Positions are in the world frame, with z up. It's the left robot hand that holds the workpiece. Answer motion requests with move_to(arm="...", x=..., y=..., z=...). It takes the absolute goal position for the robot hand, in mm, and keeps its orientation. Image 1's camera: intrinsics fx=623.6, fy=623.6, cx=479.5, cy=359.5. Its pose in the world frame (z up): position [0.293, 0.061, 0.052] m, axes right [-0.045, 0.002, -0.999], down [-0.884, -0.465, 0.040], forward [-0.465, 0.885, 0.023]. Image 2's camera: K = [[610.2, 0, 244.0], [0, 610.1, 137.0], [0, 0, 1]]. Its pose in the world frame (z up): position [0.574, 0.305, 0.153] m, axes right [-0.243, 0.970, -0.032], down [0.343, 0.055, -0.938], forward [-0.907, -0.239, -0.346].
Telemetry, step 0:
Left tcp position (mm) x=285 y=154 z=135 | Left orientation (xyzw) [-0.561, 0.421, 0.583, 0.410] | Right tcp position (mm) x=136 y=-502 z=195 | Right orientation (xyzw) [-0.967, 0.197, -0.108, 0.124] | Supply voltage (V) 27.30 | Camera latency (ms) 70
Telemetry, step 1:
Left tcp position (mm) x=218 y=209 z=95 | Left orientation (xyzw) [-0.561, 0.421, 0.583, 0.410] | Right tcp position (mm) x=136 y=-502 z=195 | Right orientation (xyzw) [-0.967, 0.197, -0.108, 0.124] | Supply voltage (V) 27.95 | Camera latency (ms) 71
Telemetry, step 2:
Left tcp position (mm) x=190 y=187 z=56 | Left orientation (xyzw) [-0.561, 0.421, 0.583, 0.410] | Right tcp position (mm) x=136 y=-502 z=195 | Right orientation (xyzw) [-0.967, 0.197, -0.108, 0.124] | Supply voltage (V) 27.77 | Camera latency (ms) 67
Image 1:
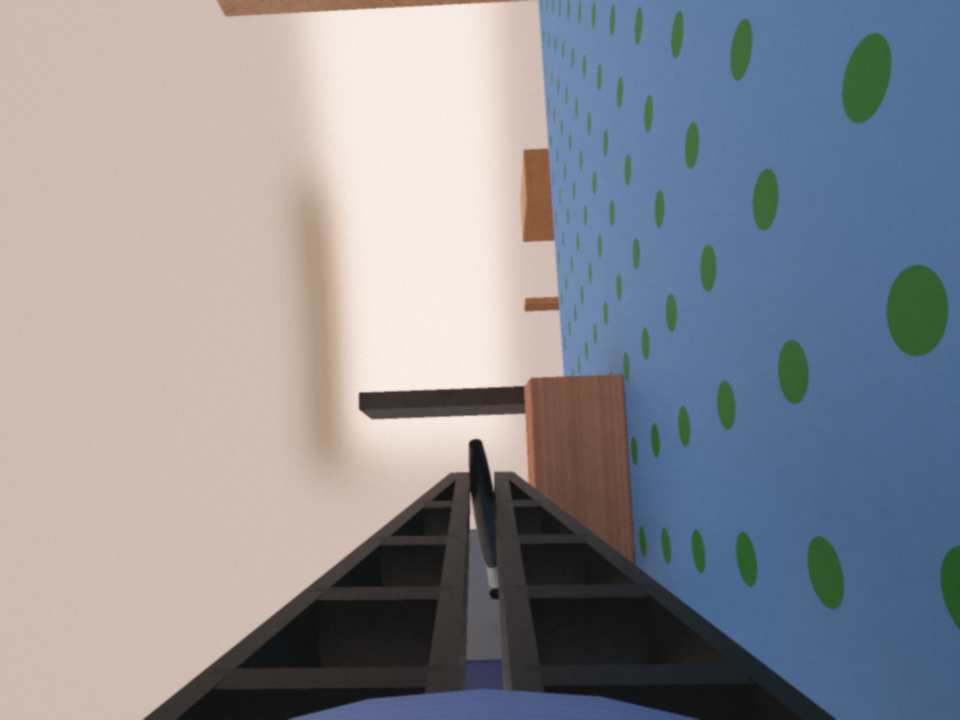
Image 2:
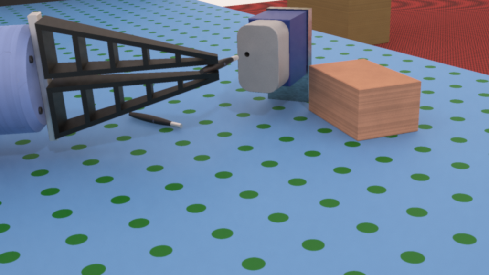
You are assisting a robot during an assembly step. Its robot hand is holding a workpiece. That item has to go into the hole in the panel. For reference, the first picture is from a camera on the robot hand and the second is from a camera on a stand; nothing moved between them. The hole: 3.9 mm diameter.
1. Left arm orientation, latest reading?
[-0.561, 0.421, 0.583, 0.410]

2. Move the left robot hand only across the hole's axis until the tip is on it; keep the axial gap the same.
move_to(arm="left", x=191, y=190, z=56)

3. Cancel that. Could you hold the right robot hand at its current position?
move_to(arm="right", x=136, y=-502, z=195)

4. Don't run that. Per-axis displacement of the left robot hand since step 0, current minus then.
x=-95 y=33 z=-79
